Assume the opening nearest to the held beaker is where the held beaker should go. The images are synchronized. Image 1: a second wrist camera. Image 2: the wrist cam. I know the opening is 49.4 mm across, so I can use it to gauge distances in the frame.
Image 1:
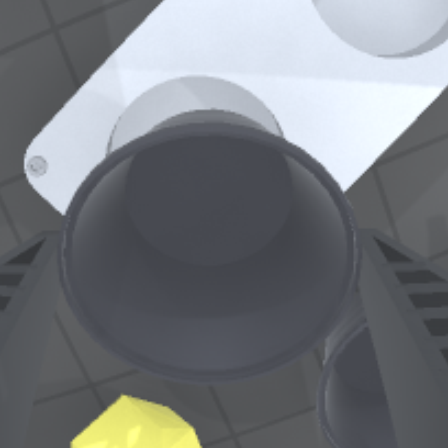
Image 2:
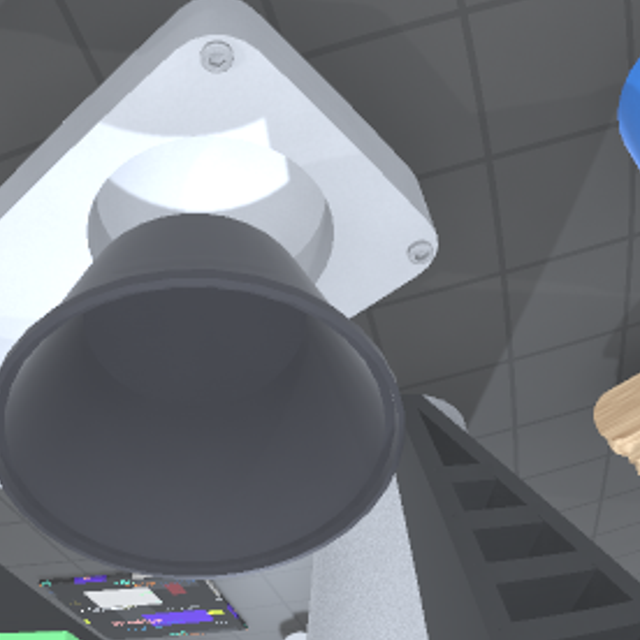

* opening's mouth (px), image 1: [197, 168]
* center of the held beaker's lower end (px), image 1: [209, 192]
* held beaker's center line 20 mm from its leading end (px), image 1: [209, 233]
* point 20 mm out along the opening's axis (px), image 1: [198, 186]
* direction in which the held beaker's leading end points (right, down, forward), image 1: [0.00, -0.36, 0.93]
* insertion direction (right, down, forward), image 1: [-0.02, -0.18, 0.98]
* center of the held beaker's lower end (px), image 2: [194, 318]
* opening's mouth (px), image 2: [210, 242]
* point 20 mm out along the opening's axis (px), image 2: [209, 314]
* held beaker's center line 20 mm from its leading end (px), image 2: [194, 392]
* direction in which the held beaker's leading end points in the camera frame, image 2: [0.00, -0.50, 0.86]
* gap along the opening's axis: 22.0 mm
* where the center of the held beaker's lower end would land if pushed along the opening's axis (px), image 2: [197, 238]
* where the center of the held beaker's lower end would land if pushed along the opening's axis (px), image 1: [206, 171]
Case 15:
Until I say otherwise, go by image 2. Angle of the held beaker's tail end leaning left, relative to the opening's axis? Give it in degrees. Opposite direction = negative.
-1
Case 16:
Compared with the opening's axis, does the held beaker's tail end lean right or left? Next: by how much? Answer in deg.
1 degree right
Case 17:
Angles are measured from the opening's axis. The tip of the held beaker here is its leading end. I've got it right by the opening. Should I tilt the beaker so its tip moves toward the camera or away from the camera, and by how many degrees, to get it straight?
Tip toward the camera, 11°
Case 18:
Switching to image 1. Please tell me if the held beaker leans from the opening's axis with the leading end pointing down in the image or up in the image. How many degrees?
11 degrees up
